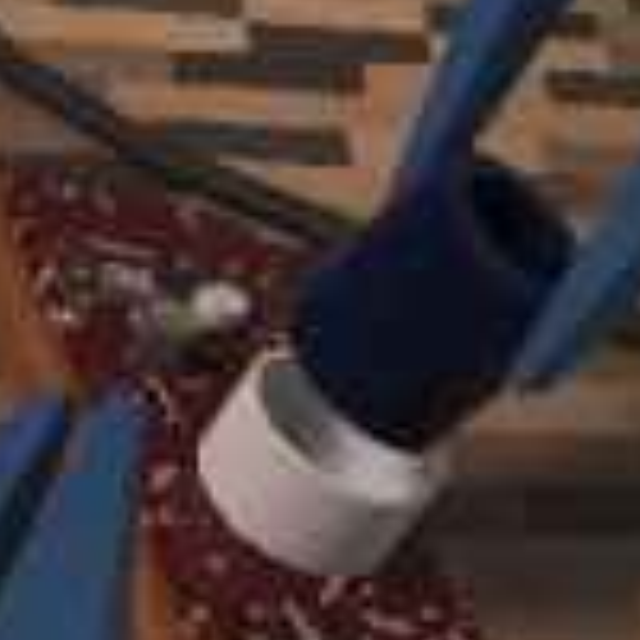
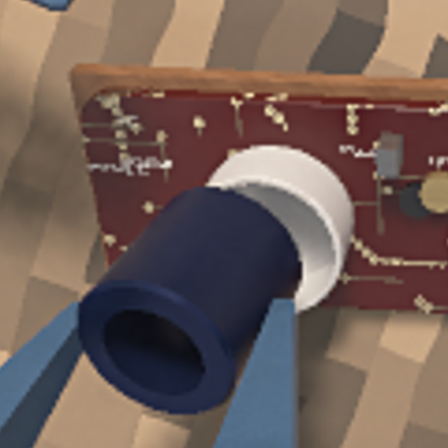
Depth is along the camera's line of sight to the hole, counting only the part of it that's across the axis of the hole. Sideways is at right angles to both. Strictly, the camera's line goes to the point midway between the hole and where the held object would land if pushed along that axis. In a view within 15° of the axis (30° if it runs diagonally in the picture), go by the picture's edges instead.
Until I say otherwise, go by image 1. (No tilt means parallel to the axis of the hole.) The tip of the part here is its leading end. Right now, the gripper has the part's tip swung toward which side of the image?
Left
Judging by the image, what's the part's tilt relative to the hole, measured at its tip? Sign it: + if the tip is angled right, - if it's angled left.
-11°
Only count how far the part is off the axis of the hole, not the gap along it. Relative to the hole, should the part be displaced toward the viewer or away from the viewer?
Away from the viewer
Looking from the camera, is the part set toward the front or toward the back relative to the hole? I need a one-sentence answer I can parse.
It is set toward the front.
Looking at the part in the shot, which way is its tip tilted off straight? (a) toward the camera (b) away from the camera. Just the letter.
b
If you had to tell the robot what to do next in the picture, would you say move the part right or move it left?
I'd say move it right.
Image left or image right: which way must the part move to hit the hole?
Image right
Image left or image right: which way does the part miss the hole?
Image left
